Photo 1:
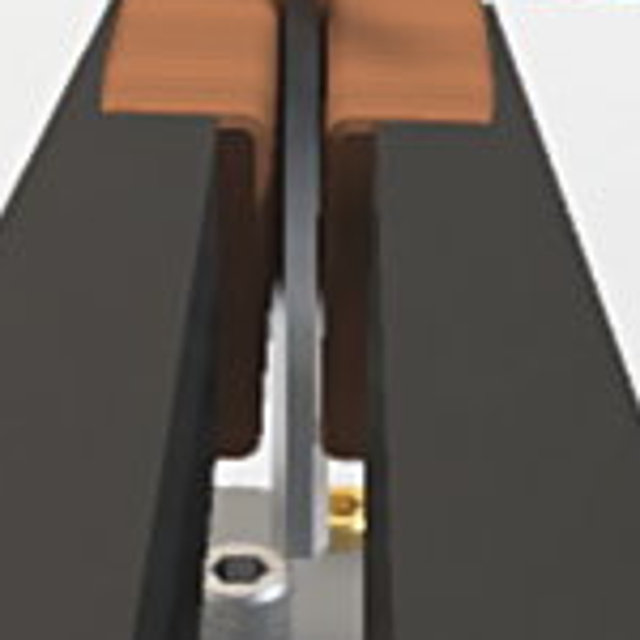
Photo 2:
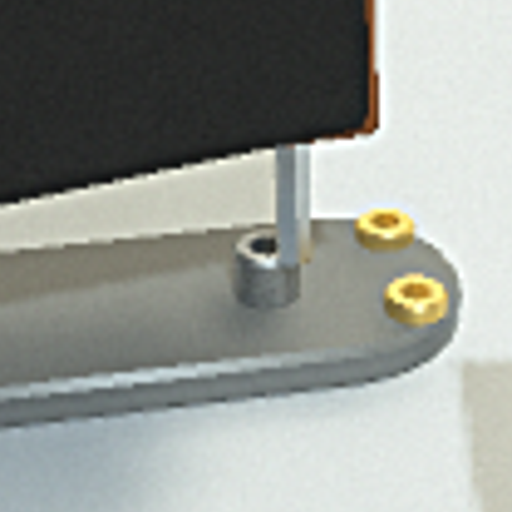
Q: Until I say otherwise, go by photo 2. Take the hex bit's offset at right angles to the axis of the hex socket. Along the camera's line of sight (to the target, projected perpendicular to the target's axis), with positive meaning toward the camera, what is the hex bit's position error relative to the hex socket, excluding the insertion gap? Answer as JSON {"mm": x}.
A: {"mm": 3}

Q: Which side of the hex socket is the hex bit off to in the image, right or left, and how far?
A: Right, 2 mm
